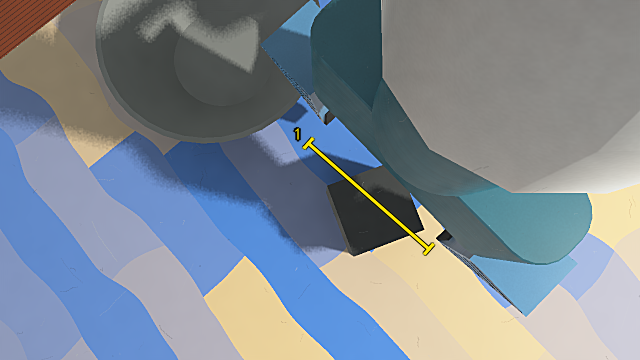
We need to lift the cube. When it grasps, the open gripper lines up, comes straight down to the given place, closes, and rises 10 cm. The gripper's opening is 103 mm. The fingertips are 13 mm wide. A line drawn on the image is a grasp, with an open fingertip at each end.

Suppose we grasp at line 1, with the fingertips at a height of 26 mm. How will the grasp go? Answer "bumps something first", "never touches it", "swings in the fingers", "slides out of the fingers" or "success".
success
